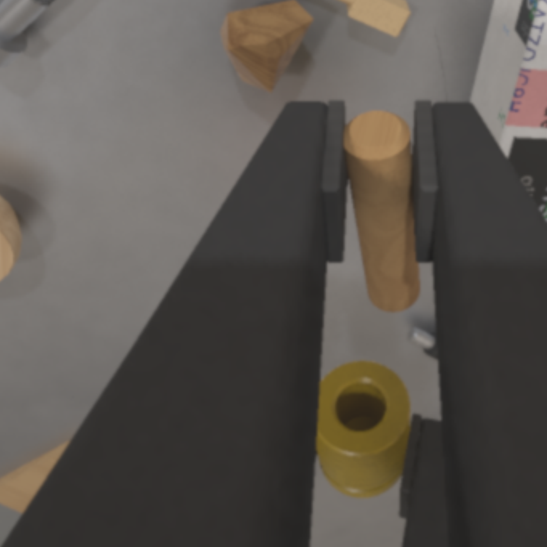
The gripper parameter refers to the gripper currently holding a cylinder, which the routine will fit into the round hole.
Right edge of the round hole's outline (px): (386, 403)
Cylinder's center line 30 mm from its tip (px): (381, 178)
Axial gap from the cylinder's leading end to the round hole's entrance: 38.6 mm
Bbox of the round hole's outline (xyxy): [335, 380, 386, 429]
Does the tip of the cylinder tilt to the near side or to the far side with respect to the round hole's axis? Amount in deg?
Far side, 3 degrees
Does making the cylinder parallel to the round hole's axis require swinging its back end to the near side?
No
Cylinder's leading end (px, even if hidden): (394, 292)
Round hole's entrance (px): (360, 404)
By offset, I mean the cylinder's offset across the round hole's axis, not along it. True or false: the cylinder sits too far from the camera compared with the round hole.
True
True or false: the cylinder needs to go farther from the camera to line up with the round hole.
False
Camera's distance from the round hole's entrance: 15.2 cm
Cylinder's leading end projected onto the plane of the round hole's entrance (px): (393, 400)
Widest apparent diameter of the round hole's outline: 52 px
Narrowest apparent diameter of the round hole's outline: 49 px
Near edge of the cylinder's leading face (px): (395, 309)
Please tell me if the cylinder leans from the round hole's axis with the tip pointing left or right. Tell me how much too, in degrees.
Right, 4 degrees
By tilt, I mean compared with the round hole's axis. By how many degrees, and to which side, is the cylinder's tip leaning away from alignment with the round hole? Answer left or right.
4 degrees, right
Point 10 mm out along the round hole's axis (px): (359, 380)
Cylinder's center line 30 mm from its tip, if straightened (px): (394, 168)
